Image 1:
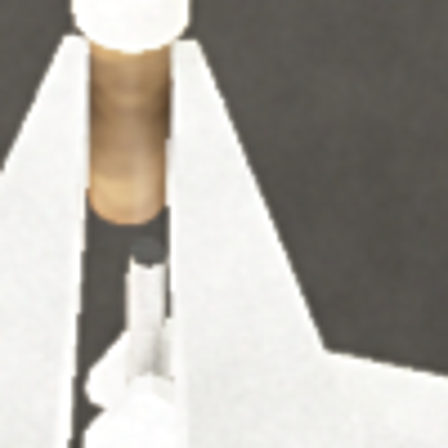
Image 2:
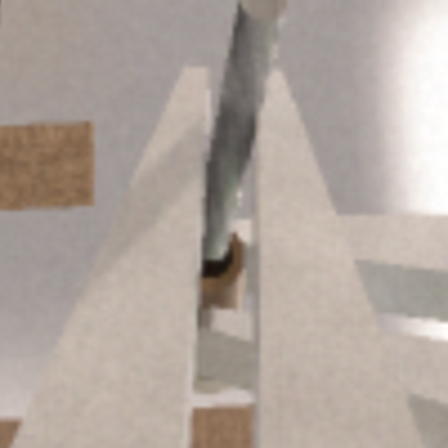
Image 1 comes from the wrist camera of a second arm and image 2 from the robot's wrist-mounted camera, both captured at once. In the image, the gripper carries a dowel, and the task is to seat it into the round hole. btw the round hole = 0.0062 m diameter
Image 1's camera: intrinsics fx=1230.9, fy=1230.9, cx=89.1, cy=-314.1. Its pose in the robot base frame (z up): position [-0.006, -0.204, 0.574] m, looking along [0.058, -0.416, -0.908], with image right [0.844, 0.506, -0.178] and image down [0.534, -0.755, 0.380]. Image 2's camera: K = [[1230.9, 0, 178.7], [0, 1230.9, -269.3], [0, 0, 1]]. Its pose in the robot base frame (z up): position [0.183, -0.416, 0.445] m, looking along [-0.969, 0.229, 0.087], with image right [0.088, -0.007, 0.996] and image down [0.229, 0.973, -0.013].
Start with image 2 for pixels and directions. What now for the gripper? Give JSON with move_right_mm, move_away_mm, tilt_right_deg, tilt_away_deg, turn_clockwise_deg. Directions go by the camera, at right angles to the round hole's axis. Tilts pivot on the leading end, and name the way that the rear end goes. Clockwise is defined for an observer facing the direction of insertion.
{"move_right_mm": 0.0, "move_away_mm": 2.8, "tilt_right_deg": -5, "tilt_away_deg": 0, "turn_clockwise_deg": 0}
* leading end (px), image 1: x=148, y=252
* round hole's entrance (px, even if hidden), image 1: x=127, y=191
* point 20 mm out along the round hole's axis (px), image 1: x=124, y=303
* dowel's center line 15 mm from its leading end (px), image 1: x=145, y=342
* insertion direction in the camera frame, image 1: [0.00, -0.90, -0.45]
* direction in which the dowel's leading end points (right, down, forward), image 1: [0.01, -0.93, -0.36]
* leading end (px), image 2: x=210, y=242
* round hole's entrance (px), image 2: x=210, y=255
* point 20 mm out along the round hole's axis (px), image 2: x=210, y=186
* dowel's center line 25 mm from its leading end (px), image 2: x=231, y=147
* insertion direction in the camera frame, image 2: [0.01, 0.72, 0.69]
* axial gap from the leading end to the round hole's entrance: 10.3 mm
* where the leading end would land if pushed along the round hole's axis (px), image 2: x=210, y=276
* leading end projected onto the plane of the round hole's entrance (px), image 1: x=150, y=193
